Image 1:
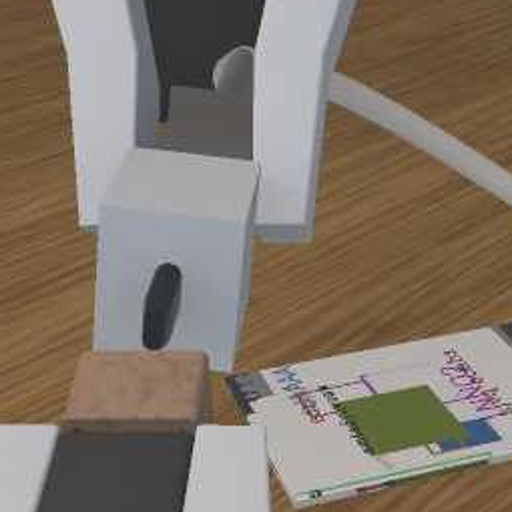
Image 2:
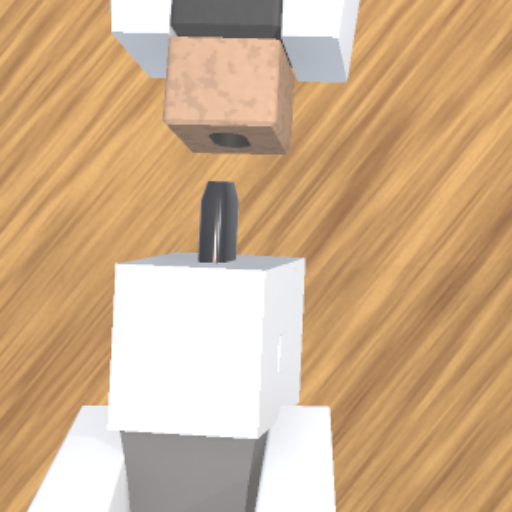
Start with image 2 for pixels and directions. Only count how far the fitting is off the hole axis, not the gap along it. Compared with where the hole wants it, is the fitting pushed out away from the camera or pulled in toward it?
Pulled in

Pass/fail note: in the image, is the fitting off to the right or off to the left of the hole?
Off to the left

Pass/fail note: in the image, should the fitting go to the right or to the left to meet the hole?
To the right

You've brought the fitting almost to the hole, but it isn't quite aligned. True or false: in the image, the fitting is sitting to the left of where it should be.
True

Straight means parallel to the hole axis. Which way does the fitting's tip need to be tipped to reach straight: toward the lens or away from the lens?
Away from the lens, by 11°.

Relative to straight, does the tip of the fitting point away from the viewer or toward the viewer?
toward

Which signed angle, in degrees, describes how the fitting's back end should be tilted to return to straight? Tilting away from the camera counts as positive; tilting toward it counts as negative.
-11°
